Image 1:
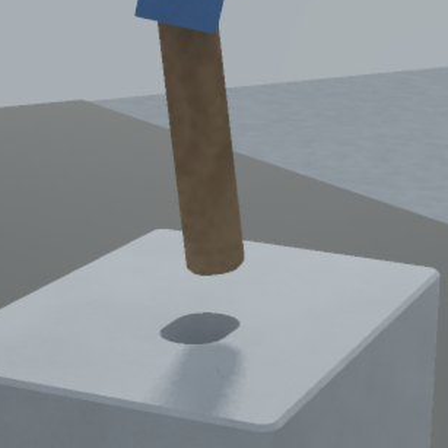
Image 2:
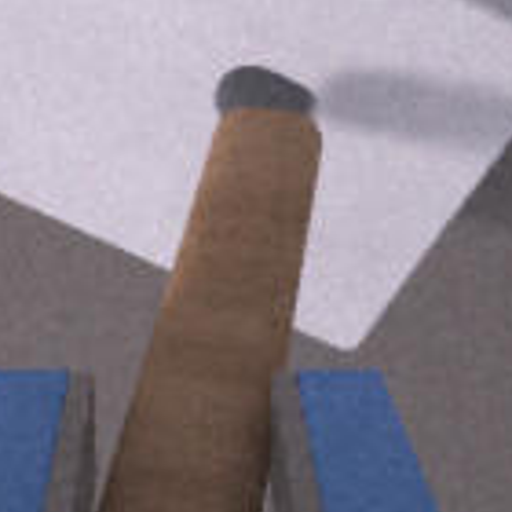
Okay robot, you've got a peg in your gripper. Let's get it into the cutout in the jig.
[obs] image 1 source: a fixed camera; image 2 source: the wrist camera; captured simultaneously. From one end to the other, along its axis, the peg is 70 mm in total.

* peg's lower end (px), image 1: (216,265)
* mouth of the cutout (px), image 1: (200,328)
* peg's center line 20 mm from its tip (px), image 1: (203,156)
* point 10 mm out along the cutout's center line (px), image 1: (201,275)
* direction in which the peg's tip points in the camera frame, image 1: [0.09, 0.99, 0.14]
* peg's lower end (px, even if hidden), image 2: (270,132)
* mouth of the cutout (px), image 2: (267,107)
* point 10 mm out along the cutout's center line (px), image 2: (261,139)
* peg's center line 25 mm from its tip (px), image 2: (240,257)
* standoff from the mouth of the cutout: 12.2 mm
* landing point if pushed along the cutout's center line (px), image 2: (276,93)
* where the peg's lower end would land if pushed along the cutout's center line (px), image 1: (214,330)
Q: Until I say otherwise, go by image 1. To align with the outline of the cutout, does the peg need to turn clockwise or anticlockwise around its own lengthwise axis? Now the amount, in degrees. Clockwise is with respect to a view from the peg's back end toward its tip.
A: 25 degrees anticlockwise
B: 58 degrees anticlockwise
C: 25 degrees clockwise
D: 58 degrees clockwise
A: C
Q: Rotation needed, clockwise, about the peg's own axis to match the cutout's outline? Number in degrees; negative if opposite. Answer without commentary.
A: 25
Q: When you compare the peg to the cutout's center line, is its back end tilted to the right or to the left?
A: left
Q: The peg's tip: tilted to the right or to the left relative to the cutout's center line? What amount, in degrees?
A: 8 degrees right
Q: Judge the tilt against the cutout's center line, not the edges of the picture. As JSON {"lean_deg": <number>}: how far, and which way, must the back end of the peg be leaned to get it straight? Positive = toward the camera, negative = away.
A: {"lean_deg": 4}
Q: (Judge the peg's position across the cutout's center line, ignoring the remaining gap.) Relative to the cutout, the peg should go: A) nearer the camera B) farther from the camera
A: B
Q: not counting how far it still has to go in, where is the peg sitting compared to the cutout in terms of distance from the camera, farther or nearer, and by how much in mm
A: nearer, 1.4 mm
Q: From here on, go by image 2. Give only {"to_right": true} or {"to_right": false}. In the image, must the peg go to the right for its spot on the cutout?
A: {"to_right": false}
